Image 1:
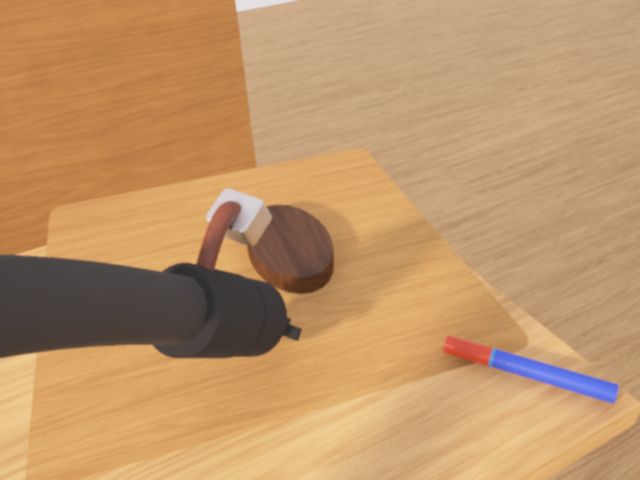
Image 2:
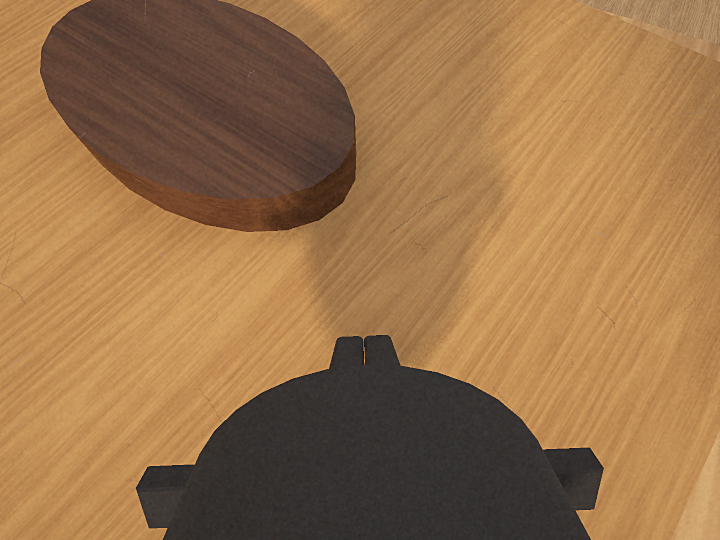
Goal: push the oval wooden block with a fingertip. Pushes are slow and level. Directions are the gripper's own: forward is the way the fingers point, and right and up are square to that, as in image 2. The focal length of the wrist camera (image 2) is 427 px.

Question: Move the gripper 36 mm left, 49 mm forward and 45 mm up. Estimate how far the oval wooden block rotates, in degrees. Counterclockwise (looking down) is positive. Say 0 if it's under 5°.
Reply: 0

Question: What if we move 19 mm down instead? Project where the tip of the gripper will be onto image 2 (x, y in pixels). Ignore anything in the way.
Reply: [366, 402]

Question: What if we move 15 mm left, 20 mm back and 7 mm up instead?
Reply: [303, 376]

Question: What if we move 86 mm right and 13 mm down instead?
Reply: [644, 375]

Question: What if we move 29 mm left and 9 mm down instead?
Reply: [270, 381]

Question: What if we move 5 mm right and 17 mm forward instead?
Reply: [378, 322]
